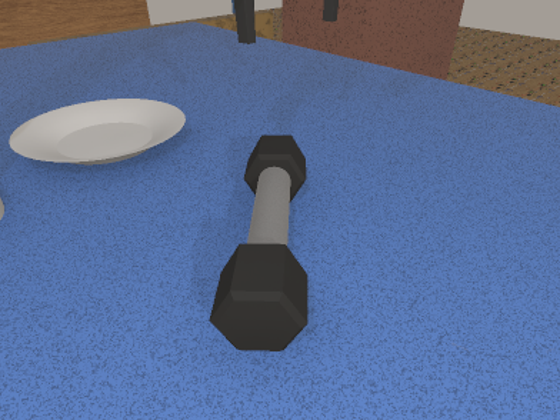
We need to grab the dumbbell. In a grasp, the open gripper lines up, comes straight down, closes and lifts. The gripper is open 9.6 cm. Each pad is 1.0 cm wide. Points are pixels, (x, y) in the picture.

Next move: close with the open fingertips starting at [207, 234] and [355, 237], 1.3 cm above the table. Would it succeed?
Yes
